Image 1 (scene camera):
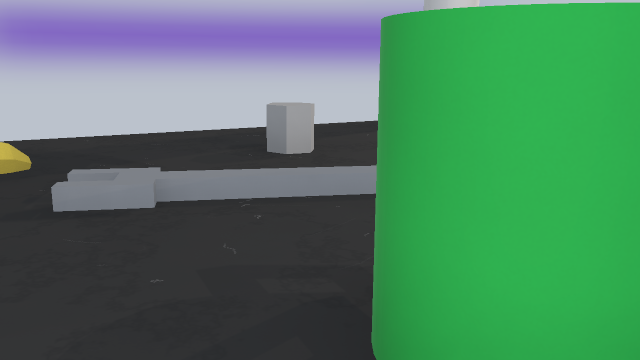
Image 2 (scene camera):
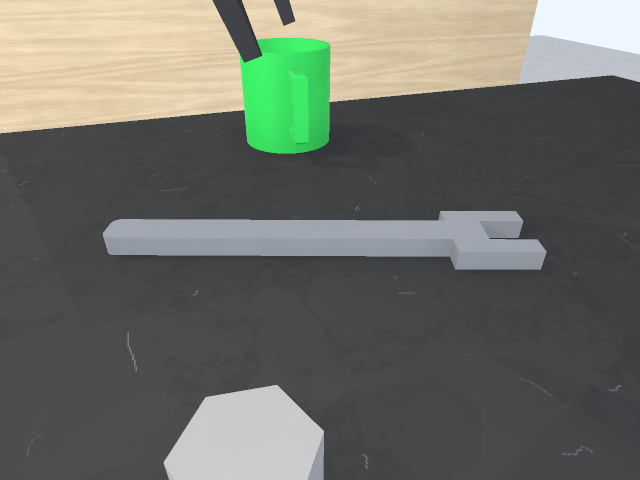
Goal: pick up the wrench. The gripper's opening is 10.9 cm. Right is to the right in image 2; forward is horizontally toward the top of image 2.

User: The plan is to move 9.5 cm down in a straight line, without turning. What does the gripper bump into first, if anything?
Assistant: Nothing
